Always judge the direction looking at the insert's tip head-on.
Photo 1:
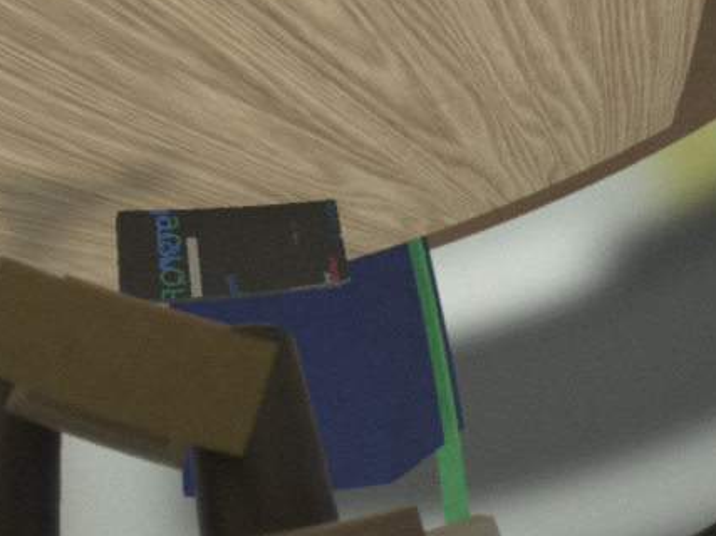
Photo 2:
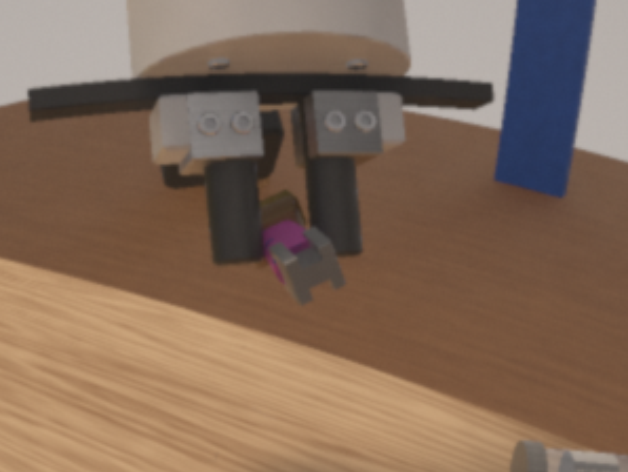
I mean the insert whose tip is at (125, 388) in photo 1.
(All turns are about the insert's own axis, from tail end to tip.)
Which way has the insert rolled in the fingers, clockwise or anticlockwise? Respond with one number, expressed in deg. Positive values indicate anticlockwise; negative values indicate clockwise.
23
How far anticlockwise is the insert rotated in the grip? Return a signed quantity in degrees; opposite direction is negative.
23
